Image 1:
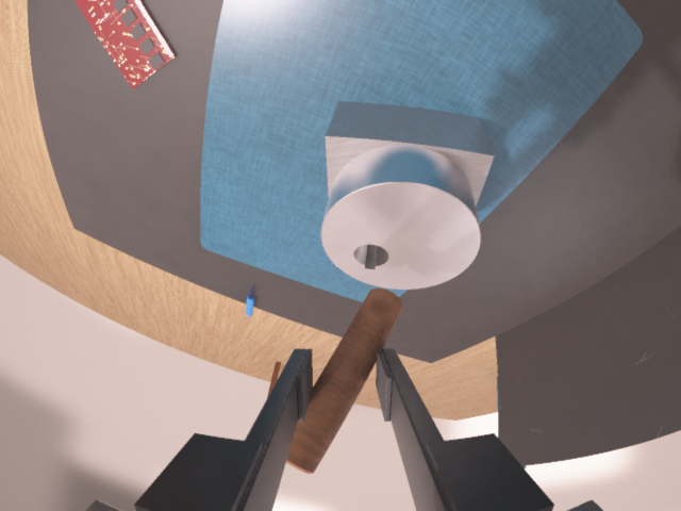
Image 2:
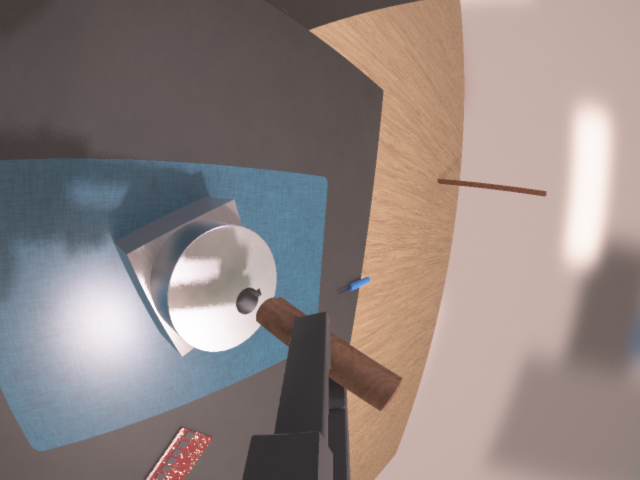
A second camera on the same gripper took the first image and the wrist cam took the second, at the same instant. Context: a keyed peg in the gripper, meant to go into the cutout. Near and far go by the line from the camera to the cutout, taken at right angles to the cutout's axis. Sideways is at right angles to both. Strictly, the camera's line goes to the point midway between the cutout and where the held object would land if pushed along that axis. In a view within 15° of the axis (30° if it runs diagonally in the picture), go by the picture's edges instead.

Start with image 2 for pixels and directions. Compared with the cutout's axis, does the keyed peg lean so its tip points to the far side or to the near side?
Near side
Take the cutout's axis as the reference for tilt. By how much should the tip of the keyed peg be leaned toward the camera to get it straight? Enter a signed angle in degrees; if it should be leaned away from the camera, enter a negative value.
-17°
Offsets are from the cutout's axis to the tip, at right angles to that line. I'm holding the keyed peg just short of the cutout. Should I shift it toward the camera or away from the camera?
I should shift it away from the camera.
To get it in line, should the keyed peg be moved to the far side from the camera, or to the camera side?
To the far side from the camera, 12.3 mm.
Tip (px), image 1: (386, 298)
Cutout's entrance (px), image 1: (371, 255)
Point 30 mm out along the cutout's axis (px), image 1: (366, 300)
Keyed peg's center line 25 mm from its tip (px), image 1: (364, 339)
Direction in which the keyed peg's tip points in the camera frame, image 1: [0.47, -0.70, 0.53]
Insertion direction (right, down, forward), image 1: [0.14, -0.78, 0.60]
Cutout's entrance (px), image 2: (247, 301)
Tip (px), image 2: (265, 309)
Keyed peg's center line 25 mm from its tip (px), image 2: (296, 332)
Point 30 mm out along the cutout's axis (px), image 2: (275, 314)
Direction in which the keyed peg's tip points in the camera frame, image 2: [-0.79, -0.45, 0.41]
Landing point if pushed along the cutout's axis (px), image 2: (236, 294)
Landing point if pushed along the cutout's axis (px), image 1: (390, 250)
